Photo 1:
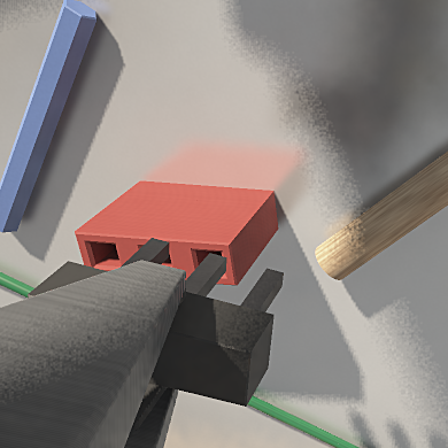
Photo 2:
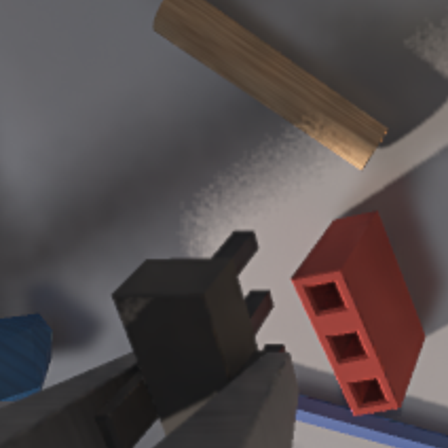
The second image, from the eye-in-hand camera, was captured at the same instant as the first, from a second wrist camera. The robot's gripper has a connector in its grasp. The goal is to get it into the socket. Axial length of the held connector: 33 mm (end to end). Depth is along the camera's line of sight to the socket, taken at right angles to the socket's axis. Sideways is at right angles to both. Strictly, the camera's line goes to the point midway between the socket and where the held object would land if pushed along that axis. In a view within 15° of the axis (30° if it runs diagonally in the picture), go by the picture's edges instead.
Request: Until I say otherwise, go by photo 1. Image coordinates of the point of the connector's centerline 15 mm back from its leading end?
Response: (186, 300)
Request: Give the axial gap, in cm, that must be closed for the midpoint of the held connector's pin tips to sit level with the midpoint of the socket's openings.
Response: 1.07 cm
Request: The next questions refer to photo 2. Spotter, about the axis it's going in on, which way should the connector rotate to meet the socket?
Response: Counterclockwise
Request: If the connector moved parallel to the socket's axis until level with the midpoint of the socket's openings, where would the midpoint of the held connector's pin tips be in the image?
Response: (281, 273)
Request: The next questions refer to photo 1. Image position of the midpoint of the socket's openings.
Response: (156, 259)
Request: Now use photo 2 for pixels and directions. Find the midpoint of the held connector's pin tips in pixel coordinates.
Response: (262, 298)
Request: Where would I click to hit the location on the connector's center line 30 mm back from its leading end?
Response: (200, 391)
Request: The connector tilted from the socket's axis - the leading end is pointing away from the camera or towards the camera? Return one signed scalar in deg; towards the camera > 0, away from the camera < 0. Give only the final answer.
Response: 0
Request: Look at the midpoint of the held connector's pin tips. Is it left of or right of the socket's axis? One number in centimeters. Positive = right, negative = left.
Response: -1.87
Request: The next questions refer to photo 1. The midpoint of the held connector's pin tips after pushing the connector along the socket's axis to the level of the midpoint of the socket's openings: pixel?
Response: (236, 240)
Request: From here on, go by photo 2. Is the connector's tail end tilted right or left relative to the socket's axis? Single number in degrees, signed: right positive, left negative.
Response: 2
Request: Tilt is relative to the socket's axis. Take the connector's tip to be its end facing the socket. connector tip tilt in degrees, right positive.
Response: -2
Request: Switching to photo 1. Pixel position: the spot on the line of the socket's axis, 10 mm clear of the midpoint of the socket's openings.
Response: (135, 281)
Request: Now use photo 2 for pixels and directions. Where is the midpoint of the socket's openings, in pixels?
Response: (347, 347)
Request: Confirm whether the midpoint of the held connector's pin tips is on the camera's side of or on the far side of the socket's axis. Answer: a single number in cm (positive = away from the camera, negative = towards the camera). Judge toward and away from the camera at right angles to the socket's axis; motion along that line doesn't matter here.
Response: -0.77
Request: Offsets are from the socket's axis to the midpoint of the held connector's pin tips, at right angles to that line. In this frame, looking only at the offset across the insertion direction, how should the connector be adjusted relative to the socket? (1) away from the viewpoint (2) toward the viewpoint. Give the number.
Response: 1
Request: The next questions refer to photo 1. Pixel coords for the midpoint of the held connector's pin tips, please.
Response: (217, 262)
